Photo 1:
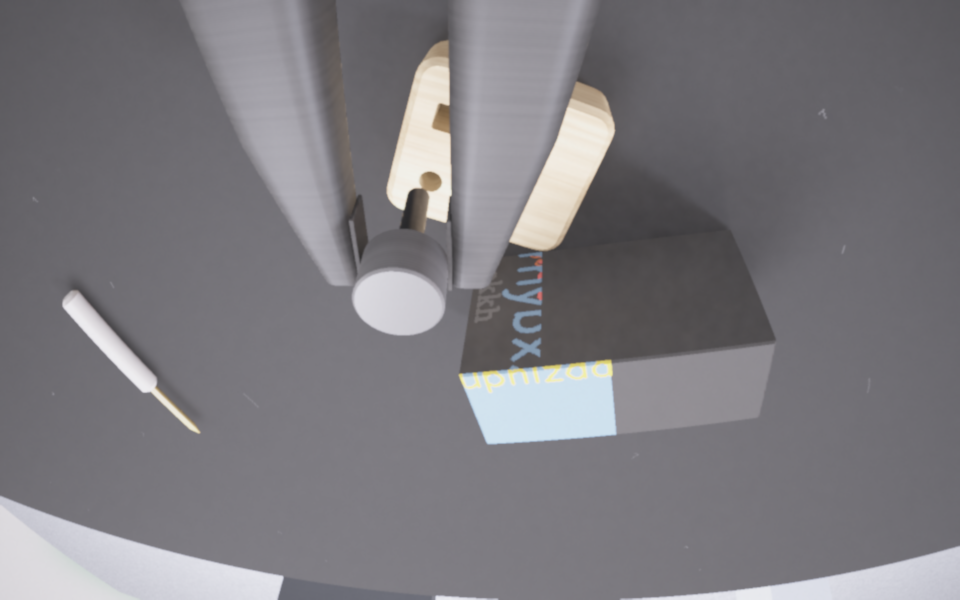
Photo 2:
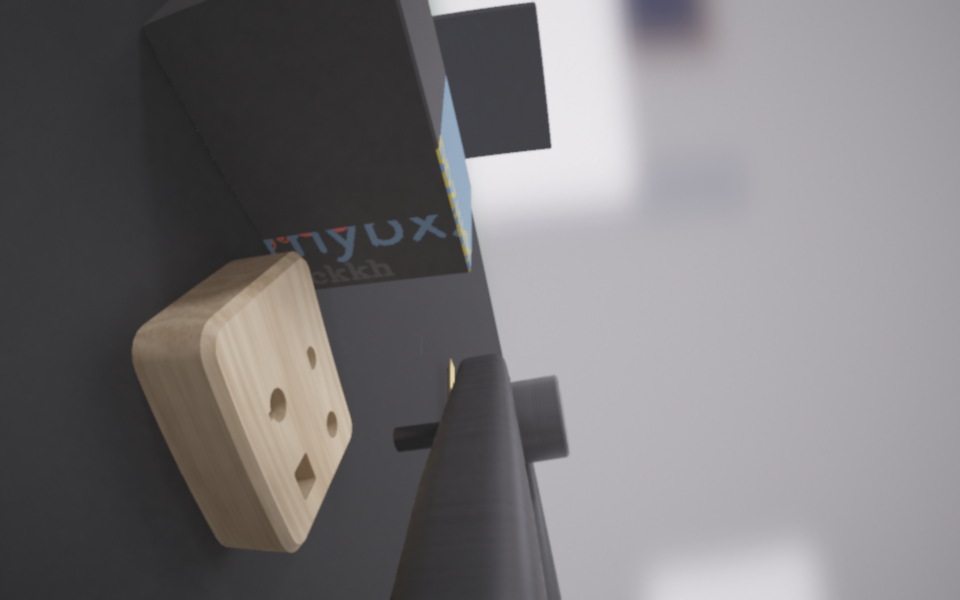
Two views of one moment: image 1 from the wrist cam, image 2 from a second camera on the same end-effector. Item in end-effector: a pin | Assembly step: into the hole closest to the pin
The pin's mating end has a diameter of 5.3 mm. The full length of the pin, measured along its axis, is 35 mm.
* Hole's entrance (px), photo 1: [430, 181]
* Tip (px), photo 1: [418, 197]
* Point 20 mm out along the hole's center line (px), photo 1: [415, 224]
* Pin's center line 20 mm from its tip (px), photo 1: [407, 252]
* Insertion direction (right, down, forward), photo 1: [0.10, -0.67, 0.74]
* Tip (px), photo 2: [397, 439]
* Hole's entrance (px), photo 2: [332, 424]
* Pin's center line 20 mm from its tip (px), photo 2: [490, 427]
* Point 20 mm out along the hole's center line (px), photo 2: [417, 420]
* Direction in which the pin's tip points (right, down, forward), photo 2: [-0.97, 0.18, 0.14]
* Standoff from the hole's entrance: 16.4 mm
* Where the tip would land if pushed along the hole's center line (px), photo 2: [326, 442]
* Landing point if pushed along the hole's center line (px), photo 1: [430, 164]

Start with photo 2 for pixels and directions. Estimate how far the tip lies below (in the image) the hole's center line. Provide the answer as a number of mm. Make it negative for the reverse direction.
3.9

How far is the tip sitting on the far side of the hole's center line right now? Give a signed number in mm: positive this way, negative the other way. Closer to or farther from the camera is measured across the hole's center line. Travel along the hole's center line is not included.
-3.4

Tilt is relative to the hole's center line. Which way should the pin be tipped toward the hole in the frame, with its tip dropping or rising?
rising

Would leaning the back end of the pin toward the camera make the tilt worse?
Yes

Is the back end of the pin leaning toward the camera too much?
Yes

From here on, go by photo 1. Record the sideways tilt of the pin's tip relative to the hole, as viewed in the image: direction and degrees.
Left, 5°

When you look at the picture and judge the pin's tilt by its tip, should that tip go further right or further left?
The tip should go further right.
